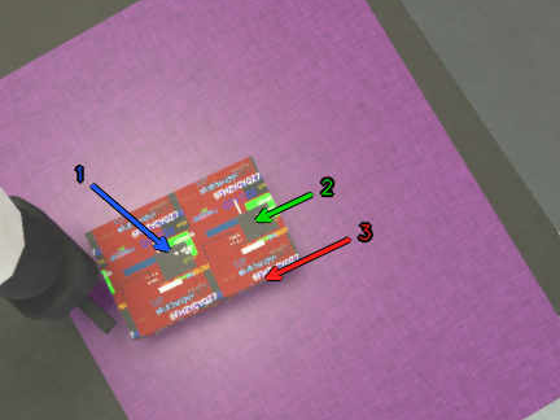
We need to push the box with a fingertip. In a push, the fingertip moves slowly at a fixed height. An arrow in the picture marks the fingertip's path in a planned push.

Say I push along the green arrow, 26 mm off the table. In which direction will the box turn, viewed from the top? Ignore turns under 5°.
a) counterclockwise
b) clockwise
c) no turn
c
